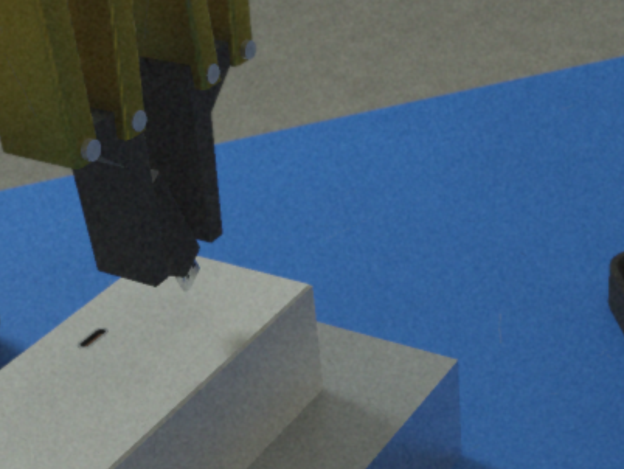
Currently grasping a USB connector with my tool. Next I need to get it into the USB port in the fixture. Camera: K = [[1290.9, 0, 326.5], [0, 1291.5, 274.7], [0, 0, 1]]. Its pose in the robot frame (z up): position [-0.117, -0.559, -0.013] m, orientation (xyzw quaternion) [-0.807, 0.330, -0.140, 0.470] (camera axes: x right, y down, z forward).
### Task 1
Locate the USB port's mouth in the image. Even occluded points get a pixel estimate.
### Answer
[92, 338]
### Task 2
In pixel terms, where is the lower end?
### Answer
[191, 278]
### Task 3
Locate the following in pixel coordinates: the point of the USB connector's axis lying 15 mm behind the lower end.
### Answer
[169, 240]
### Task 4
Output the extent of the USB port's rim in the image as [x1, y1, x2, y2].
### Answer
[79, 329, 105, 347]
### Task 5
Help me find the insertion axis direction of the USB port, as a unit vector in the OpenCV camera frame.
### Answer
[0.08, 0.85, 0.52]
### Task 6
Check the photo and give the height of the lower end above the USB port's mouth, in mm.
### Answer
12.2
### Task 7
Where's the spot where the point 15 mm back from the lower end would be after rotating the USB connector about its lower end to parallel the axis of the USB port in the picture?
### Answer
[182, 226]
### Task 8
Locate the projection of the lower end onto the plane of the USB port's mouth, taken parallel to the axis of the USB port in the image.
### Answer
[197, 319]
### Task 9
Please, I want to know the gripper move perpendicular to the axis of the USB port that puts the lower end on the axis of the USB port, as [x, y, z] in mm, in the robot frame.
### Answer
[-23.1, 13.6, 0.0]
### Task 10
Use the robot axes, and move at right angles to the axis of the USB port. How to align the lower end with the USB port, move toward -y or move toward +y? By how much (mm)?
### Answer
13.6 mm +y
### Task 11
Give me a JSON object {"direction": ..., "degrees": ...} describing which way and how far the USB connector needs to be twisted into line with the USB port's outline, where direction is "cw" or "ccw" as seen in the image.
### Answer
{"direction": "cw", "degrees": 8}
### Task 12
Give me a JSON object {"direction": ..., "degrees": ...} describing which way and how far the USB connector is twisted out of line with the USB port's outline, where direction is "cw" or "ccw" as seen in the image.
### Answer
{"direction": "ccw", "degrees": 8}
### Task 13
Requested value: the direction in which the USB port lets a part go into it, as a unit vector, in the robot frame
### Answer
[0.00, 0.00, -1.00]
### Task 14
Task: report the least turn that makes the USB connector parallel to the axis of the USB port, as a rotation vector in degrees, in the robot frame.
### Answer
[-6, 21, 0]
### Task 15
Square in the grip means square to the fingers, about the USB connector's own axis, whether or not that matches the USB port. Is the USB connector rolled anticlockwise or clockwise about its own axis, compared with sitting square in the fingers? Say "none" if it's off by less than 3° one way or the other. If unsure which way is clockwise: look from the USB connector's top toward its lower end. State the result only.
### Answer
Anticlockwise
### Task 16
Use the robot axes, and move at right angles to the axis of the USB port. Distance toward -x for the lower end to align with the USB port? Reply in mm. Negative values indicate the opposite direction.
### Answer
23.1
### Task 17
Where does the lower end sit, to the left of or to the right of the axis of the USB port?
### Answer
Right
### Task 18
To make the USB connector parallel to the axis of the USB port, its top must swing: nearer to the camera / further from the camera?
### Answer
Further
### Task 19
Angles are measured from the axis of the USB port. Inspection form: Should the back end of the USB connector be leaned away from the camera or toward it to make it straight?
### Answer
The back end should be leaned 16° away from the camera.
